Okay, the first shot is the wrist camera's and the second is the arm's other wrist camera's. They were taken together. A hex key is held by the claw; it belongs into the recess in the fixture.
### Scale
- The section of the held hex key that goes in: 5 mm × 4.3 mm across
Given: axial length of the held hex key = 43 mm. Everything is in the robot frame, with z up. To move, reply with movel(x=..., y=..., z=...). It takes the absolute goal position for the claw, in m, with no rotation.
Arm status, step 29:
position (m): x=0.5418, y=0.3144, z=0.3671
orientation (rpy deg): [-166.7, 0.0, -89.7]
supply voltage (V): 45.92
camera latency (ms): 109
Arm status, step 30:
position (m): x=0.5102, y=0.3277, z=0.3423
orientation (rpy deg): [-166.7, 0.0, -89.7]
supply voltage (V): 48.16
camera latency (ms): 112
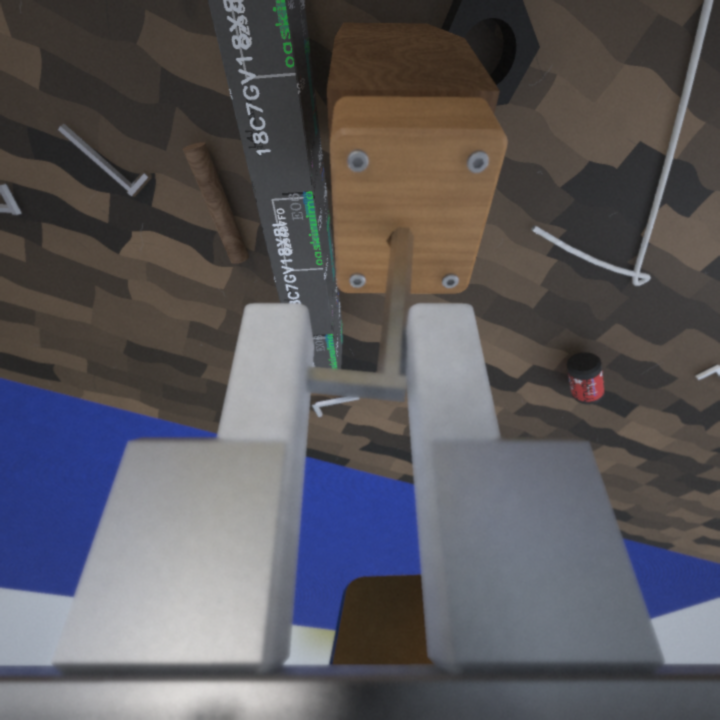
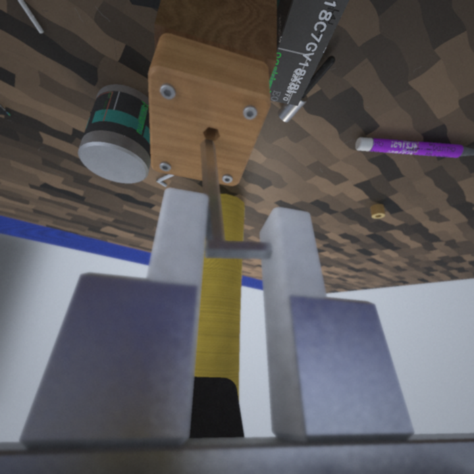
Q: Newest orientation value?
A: [-166.7, 0.0, -89.7]

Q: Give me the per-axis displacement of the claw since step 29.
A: x=-0.0316, y=0.0133, z=-0.0248

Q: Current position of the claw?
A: x=0.5102, y=0.3277, z=0.3423
